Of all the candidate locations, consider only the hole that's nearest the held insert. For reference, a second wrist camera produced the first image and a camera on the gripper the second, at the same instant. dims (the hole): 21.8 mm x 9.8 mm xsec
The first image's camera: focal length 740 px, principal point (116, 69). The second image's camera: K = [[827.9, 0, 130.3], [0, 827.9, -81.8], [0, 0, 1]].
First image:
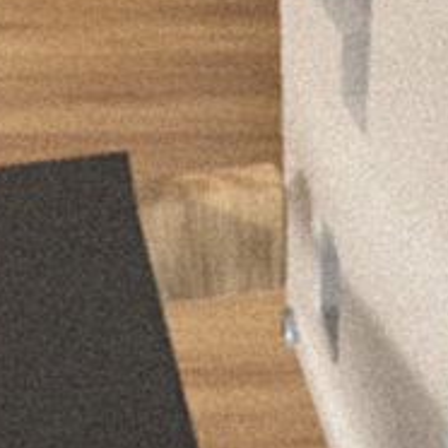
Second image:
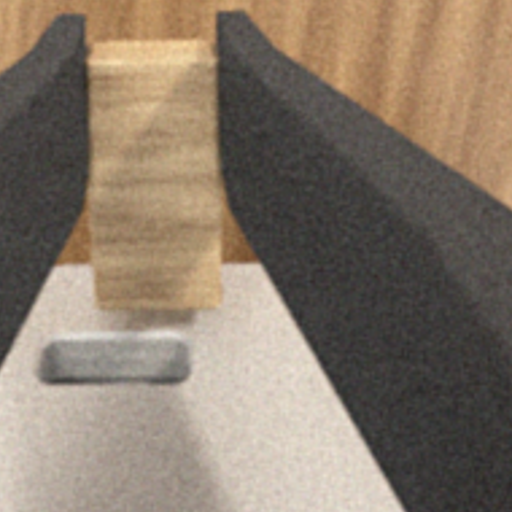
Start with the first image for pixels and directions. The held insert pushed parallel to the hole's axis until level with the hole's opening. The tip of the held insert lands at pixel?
(312, 222)
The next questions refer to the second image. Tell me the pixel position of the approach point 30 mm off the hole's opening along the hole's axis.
(102, 165)
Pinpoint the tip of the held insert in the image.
(157, 300)
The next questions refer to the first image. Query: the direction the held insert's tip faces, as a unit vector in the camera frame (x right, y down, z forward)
[0.99, -0.12, 0.01]
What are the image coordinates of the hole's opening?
(326, 288)
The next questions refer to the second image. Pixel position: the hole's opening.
(114, 357)
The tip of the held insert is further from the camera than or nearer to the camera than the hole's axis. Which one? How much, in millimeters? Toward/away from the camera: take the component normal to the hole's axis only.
6.4 mm further
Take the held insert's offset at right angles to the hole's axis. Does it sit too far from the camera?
Yes.
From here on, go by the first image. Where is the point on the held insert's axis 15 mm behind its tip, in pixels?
(182, 238)
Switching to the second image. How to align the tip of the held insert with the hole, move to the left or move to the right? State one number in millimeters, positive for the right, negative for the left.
-7.0
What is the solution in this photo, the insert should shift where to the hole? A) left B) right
A
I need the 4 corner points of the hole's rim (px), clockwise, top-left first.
(45, 335), (188, 334), (189, 381), (34, 381)
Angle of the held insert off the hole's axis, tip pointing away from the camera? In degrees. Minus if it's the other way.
0
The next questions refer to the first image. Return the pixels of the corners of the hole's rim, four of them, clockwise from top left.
(316, 206), (338, 254), (336, 367), (315, 316)
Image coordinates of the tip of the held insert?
(283, 226)
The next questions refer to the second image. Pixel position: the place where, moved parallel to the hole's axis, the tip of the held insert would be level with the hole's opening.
(159, 325)
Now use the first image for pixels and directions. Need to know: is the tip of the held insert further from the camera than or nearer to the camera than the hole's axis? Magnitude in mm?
0.5 mm further
